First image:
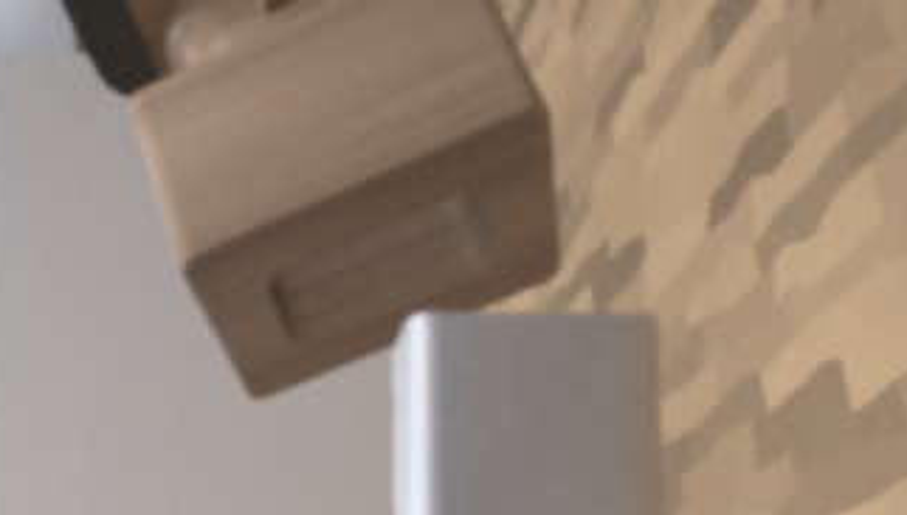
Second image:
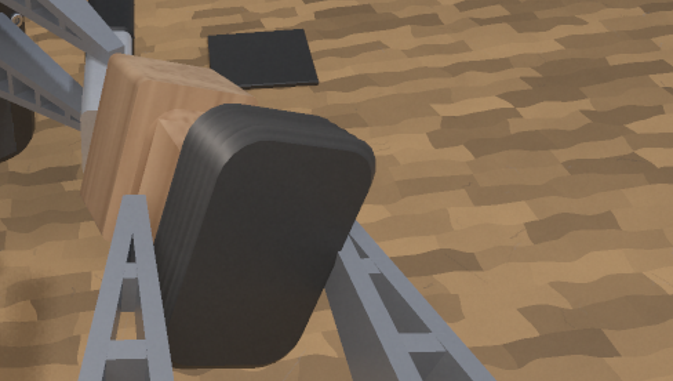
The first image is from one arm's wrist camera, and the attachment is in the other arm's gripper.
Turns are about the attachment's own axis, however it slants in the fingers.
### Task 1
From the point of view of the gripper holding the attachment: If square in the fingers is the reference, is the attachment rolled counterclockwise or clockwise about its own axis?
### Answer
Clockwise

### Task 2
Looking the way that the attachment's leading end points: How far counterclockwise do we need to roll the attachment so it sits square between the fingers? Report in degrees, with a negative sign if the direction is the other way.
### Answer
12.5

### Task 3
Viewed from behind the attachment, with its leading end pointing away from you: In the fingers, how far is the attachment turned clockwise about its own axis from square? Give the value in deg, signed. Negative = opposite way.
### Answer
12.5

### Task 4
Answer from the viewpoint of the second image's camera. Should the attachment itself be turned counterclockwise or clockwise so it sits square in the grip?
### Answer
Counterclockwise
